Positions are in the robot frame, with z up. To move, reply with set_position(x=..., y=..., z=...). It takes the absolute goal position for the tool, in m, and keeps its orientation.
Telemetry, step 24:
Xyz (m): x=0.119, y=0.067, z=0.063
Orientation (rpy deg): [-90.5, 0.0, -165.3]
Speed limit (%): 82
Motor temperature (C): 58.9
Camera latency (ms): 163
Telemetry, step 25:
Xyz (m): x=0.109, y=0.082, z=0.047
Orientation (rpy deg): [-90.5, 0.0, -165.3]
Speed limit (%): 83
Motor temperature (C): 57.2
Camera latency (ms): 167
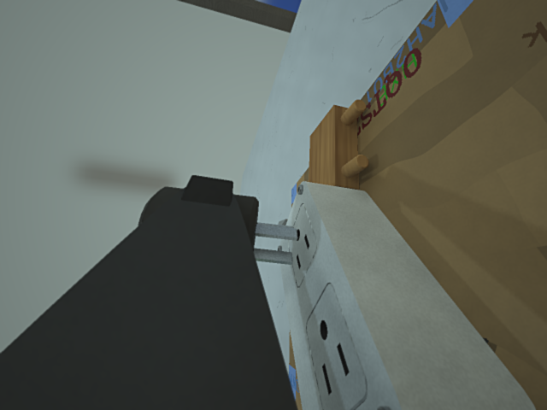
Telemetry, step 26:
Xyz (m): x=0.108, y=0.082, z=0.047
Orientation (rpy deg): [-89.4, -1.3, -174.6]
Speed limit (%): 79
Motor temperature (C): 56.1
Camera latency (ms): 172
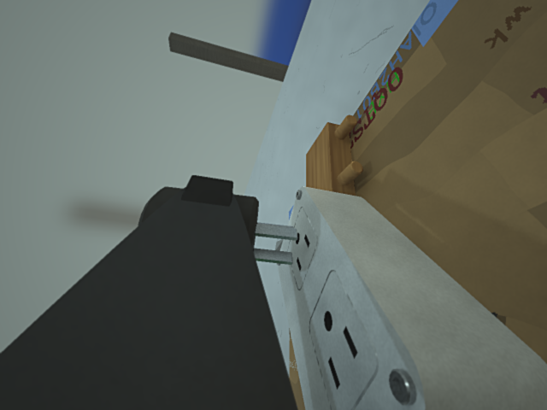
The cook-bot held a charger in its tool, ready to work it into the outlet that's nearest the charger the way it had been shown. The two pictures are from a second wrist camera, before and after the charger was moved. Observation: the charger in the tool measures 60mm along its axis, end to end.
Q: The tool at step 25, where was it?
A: x=0.109, y=0.082, z=0.047
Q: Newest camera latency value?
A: 172 ms
